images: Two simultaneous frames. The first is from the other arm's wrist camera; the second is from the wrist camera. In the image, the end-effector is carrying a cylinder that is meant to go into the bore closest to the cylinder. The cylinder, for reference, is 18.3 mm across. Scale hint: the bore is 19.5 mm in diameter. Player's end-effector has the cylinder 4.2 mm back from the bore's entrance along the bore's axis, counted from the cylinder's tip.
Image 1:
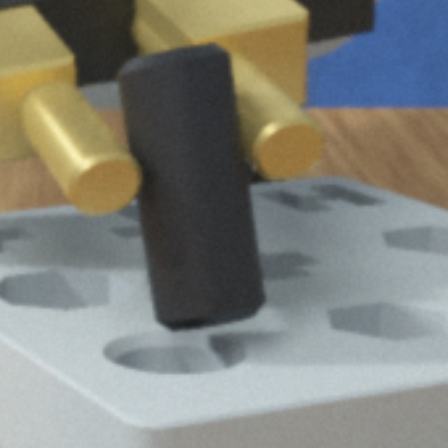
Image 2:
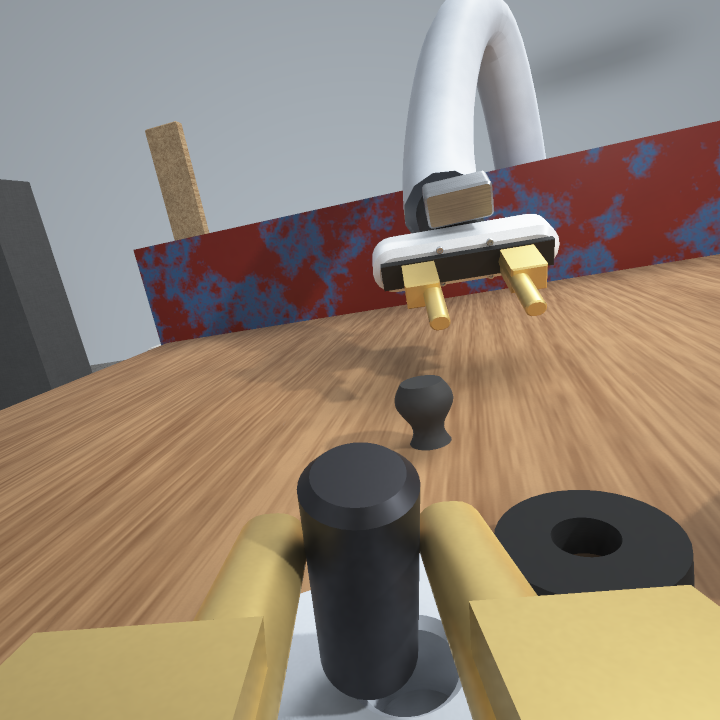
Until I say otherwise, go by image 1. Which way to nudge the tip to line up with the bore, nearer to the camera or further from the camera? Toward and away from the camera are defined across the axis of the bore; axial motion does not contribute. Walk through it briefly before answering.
Image 1: tip at (212, 323), bore at (174, 352)
Image 2: tip at (369, 653), bore at (406, 660)
Let g be the gap along the axis, d the offset away from image 1's camera, and s the offset to the right in image 1
s ≈ 5.9 mm
In image 1 it looks 5.0 mm out along the axis: 0.95 g + 0.3 d = 5.0
In image 2 it looks 2.4 mm out along the axis: 0.71 g - 0.66 d + 0.25 s = 2.4
Solving: g = 4.3 mm, d = 3.2 mm
Answer: Nearer
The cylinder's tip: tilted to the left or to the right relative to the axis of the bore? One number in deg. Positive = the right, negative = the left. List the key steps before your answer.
Tip at (212, 323)
30 mm back along its center line: (184, 139)
If it were straight, that would be at (222, 139)
The difference has a component of 38.2 px to the left
At about 6.34 px/mm, that's 38.2 / 6.34 = 6.0 mm
Its back end leans asin(6.0 / 30) = 12° that way, so its tip points to the right
Answer: 12
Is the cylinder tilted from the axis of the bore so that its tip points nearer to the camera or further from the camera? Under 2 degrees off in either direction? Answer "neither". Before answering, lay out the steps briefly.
If it were straight, the cylinder would be seen about 73° from end-on
It's seen about 85° from end-on
Its back end leans 85 - 73 = 12° further from the camera, so its tip points nearer to the camera
Answer: Nearer
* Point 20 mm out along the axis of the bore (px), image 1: (179, 232)
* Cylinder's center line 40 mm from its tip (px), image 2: (359, 492)
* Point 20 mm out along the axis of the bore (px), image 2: (388, 571)
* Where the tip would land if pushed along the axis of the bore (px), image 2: (373, 671)
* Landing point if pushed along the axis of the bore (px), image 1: (210, 347)
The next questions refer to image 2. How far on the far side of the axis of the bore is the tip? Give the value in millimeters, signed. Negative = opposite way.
-0.6
